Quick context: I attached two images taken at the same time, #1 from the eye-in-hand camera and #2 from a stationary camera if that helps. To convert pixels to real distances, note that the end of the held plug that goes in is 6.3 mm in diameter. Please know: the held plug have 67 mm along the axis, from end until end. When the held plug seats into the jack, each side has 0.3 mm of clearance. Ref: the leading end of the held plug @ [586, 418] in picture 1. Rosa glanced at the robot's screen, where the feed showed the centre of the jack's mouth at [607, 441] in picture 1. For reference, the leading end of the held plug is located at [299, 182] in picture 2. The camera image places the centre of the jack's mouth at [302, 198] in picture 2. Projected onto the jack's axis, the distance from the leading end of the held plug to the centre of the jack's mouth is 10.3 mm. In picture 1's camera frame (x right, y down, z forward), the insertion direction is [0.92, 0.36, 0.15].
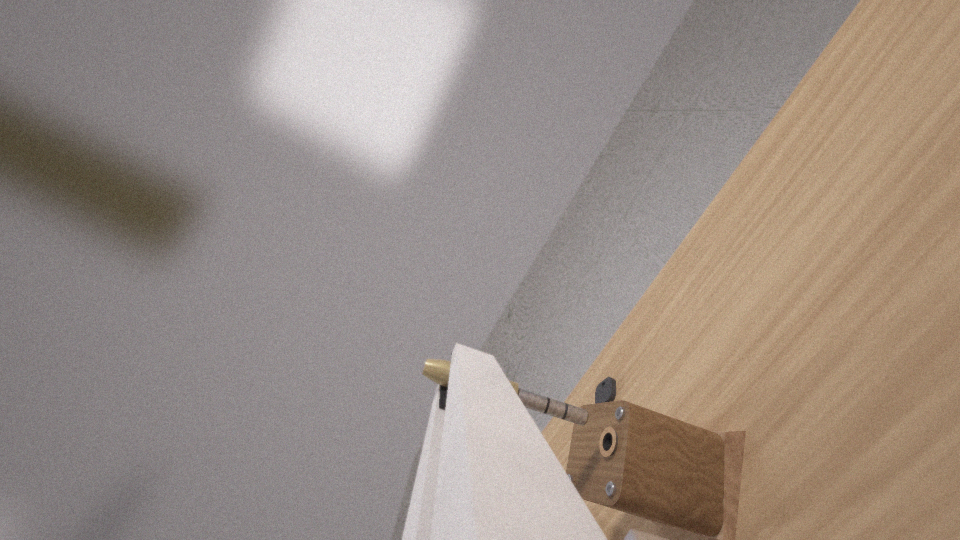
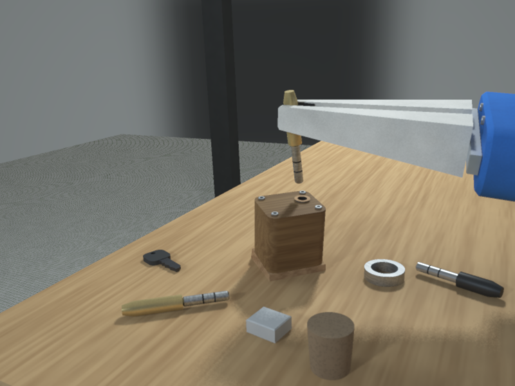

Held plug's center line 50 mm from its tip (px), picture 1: [466, 379]
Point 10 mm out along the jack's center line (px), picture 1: [585, 434]
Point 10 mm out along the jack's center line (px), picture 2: [302, 185]
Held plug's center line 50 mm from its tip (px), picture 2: [292, 116]
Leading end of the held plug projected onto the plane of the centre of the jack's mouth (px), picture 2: [298, 195]
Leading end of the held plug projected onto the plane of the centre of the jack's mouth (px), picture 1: [609, 426]

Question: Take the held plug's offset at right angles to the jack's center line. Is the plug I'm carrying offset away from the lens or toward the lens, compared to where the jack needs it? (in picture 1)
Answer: It's offset away from the lens.

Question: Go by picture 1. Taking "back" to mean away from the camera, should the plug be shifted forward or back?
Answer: forward

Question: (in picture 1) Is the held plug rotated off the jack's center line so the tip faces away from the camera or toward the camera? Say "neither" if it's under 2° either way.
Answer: Toward

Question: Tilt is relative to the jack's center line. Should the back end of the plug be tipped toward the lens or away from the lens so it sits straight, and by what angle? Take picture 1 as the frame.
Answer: Toward the lens, 8°

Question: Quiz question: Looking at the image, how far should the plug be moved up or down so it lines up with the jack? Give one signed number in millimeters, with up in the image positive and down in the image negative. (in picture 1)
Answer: -5.8 mm

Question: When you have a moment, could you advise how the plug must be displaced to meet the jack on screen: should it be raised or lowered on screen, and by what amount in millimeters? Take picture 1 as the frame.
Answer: Lowered, 5.8 mm
